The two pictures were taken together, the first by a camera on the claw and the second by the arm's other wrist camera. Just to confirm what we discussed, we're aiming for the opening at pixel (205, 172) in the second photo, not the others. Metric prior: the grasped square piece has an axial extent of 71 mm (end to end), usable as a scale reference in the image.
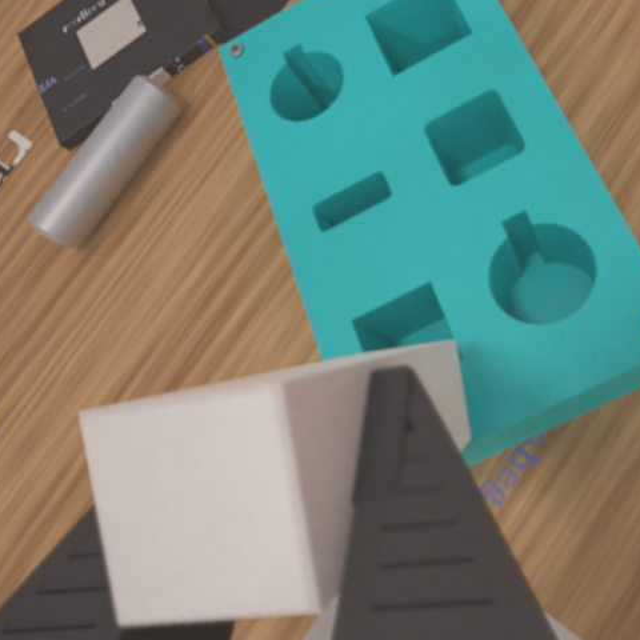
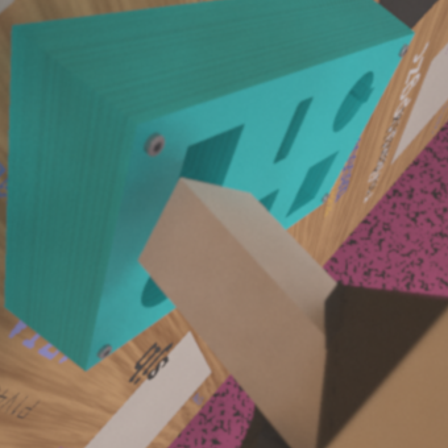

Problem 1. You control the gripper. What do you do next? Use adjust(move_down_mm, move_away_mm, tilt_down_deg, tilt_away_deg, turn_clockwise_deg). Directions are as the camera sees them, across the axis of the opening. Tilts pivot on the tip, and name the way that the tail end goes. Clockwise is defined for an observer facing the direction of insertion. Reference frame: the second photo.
adjust(-10.9, 12.9, -8, 17, -18)
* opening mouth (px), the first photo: (405, 339)
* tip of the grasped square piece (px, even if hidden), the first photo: (416, 395)
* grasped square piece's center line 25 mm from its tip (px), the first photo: (373, 417)
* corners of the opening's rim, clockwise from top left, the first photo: (351, 320), (430, 280), (463, 359), (380, 400)
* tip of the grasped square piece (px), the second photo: (194, 223)
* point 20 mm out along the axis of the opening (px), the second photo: (269, 223)
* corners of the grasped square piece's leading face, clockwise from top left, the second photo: (179, 179), (245, 193), (206, 260), (139, 256)
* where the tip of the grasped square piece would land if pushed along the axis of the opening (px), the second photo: (158, 195)
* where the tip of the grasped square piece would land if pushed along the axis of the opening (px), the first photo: (431, 402)
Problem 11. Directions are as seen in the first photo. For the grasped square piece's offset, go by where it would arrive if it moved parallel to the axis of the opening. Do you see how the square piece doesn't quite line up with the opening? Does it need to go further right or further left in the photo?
It needs to go further left.
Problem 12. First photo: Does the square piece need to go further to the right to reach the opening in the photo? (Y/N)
N
